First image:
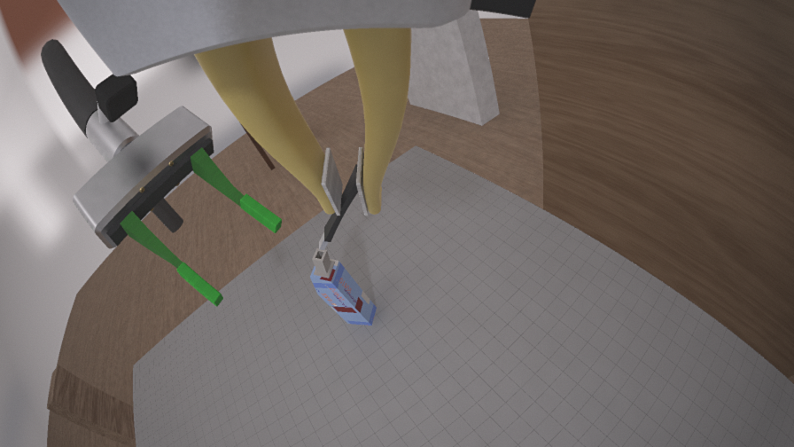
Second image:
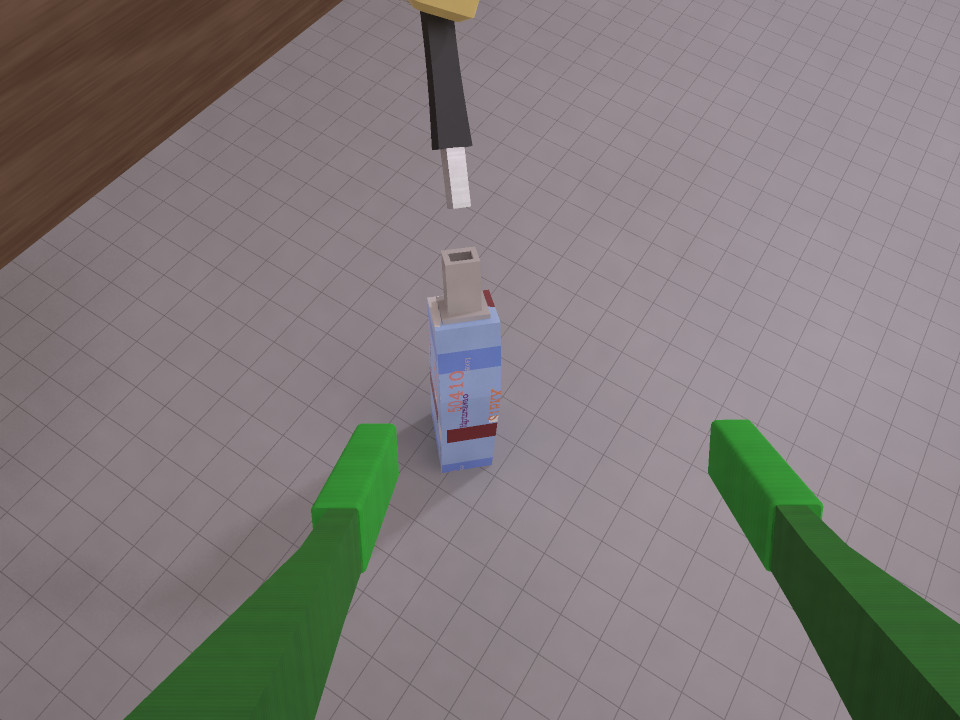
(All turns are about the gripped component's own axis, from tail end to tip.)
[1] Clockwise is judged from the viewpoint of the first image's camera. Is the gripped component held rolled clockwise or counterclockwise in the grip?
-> counterclockwise
